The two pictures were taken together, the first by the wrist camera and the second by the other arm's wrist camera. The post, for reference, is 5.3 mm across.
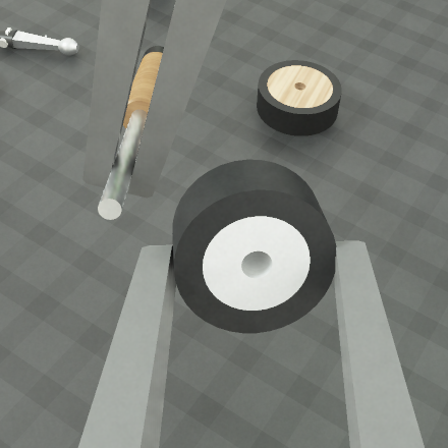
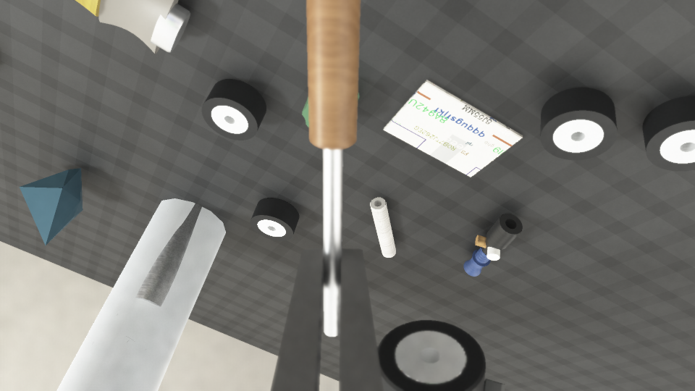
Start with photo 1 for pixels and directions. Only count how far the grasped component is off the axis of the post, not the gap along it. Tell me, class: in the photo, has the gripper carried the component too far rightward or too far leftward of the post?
It has carried it too far rightward.
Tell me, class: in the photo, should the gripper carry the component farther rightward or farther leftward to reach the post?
It should carry it farther leftward.
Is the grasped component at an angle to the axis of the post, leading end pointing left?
yes
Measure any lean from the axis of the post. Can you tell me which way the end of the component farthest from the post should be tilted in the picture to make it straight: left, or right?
Left
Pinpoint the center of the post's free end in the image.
(109, 209)
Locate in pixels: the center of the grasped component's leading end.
(247, 227)
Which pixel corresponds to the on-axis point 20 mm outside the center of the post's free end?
(95, 252)
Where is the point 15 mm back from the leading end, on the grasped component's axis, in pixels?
(255, 260)
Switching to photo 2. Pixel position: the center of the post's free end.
(332, 330)
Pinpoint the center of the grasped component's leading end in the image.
(430, 355)
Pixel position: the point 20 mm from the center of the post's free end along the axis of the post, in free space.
(332, 374)
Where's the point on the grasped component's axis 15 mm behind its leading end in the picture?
(429, 389)
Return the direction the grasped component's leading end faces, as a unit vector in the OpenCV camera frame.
[-0.06, -0.88, -0.47]
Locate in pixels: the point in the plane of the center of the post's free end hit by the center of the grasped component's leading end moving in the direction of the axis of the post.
(431, 345)
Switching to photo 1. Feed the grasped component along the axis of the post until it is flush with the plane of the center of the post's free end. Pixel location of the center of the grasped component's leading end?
(247, 218)
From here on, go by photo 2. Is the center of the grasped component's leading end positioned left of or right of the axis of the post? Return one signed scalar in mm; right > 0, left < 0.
31.2
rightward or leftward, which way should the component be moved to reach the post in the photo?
leftward
